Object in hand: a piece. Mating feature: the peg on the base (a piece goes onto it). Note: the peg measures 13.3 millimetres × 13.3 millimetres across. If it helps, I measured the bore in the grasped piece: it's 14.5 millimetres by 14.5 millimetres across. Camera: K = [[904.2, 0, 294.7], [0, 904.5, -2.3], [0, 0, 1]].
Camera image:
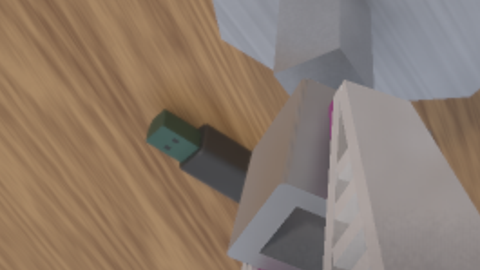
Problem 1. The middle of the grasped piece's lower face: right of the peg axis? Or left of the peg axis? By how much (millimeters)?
Right, 2.6 mm
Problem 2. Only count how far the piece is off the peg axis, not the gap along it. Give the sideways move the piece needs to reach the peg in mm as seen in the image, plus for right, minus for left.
-2.6 mm
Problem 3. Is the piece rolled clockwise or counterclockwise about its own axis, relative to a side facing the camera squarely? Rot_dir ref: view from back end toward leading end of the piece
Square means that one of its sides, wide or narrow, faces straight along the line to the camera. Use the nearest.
Clockwise
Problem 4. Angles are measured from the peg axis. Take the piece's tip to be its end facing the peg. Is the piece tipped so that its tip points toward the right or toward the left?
Its tip points toward the right.
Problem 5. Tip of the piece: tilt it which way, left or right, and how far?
7° to the left
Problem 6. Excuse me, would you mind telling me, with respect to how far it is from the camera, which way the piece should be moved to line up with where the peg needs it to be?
Farther from the camera
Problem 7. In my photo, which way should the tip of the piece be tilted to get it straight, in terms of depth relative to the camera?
Away from the camera
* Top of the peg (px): [324, 86]
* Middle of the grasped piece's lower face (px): [339, 141]
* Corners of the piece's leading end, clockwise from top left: [304, 74], [435, 130], [370, 200], [251, 152]
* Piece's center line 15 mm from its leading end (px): [326, 219]
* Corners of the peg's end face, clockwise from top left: [273, 74], [339, 47], [374, 97], [309, 122]
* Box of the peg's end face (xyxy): [273, 47, 374, 122]
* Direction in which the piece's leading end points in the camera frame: [0.17, -0.66, 0.73]
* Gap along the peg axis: 15.5 mm
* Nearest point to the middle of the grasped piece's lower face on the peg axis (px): [323, 150]
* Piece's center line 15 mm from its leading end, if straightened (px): [339, 215]
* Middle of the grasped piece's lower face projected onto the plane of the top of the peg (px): [339, 77]
